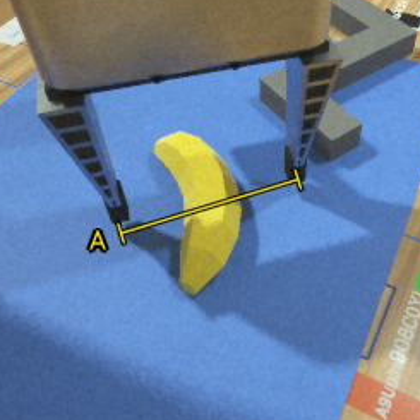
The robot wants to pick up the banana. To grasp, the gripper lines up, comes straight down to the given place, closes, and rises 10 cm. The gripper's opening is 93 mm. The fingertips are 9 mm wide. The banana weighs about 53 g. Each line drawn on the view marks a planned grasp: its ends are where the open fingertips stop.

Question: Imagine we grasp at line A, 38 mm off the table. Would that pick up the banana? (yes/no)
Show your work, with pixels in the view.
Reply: Open fingertips: (121, 233) and (298, 179)
Way in: clear.
Between the pads: nothing. They close 12 mm short of it.
Answer: no
